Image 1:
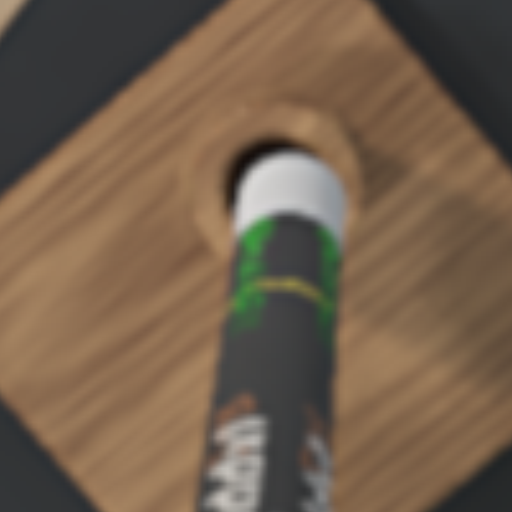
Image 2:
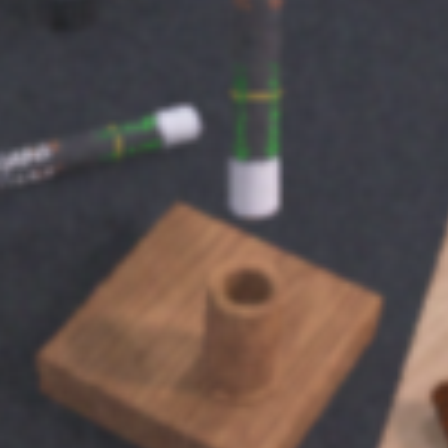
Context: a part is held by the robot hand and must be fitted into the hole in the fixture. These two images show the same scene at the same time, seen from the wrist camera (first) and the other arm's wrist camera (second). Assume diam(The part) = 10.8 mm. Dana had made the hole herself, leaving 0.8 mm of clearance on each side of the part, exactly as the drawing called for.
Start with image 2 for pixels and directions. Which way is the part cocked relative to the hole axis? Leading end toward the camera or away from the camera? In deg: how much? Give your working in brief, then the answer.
If it were straight, the part would be seen about 45° from end-on
It's seen about 68° from end-on
Its tail end leans 68 - 45 = 23° away from the camera, so its leading end points toward the camera
Answer: toward, 23°

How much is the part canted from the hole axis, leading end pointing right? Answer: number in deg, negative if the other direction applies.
6
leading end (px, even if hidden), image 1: (293, 199)
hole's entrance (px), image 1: (277, 189)
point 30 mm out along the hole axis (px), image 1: (284, 201)
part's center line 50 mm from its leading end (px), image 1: (267, 460)
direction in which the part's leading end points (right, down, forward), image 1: [0.07, -0.48, 0.88]
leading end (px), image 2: (253, 209)
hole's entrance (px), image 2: (247, 285)
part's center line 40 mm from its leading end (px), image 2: (255, 41)
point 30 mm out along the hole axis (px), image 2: (258, 199)
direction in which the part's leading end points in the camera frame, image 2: [0.02, 0.91, 0.42]
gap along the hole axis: 27.0 mm
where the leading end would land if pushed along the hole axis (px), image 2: (244, 286)
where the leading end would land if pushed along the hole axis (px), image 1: (285, 188)

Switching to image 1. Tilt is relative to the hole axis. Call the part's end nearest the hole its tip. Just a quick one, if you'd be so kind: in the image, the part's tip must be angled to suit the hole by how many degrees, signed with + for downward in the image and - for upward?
+23°

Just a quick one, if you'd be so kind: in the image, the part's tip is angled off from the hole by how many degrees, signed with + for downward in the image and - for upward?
-23°
